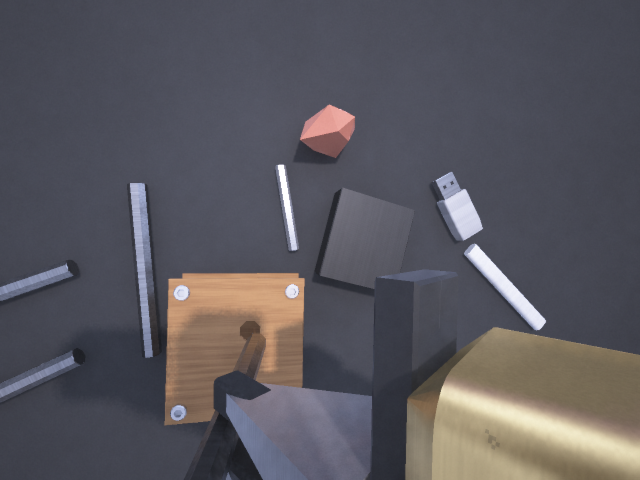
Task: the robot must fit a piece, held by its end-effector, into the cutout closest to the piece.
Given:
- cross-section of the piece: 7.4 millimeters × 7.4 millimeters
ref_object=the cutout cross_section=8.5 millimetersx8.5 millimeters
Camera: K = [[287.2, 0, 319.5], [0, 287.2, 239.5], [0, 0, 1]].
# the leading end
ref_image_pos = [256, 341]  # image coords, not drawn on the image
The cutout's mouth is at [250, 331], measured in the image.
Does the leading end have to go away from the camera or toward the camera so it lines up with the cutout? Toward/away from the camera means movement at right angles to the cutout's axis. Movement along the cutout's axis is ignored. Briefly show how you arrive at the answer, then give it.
Leading end at [256, 341], cutout at [250, 331]
Gap along the axis ≈ 8.0 mm
Pushed straight in, it lands at [257, 335]
Its miss has a component of 4.3 px away from the camera
Scale that way ≈ 2.35 px/mm
Offset = 4.3 / 2.35 = 1.8 mm
=> toward

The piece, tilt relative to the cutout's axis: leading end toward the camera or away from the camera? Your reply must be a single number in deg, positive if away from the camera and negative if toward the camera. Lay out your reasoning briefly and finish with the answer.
If it were straight, the piece would be seen about 19° from end-on
It's seen about 29° from end-on
Its rear end leans 29 - 19 = 10° away from the camera, so its leading end points toward the camera
=> -10

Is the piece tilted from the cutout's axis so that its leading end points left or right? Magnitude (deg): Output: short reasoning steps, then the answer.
Leading end at [256, 341]
50 mm back along its center line: [217, 447]
If it were straight, that would be at [252, 414]
The difference has a component of 32.1 px left
At about 4.47 px/mm, that's 32.1 / 4.47 = 7.2 mm
Its rear end leans asin(7.2 / 50) = 8° that way, so its leading end points right
=> 8° right

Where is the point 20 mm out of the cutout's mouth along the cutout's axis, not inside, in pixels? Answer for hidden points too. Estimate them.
[247, 347]

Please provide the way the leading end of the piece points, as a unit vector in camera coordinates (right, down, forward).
[-0.04, -0.13, 0.99]
